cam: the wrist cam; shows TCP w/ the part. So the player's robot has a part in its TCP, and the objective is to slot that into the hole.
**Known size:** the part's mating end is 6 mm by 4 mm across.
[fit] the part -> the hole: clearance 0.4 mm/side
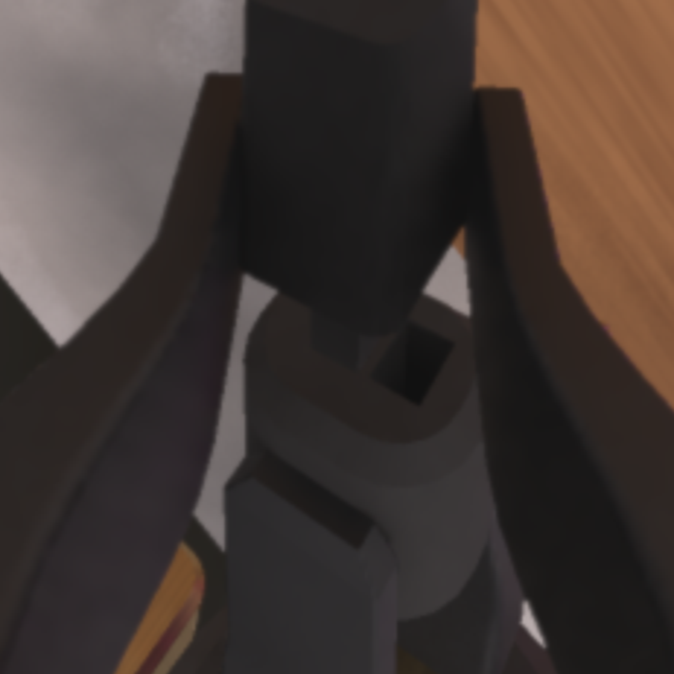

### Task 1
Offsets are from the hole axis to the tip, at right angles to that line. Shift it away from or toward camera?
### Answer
Away
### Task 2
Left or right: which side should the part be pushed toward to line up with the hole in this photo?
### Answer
right
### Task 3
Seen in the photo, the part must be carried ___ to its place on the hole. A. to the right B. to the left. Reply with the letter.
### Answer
A
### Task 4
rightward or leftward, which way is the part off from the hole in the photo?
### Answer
leftward
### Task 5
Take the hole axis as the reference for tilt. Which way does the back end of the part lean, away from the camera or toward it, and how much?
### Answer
Away from the camera, 2 degrees.
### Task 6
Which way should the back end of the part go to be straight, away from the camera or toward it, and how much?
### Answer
Toward the camera, 2 degrees.
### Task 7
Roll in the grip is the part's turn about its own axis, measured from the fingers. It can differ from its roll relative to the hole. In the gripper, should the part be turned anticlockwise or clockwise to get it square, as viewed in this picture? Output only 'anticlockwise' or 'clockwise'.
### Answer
anticlockwise
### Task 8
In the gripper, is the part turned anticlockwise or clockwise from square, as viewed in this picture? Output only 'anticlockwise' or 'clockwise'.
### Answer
clockwise
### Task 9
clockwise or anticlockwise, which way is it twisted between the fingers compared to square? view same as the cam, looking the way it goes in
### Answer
clockwise
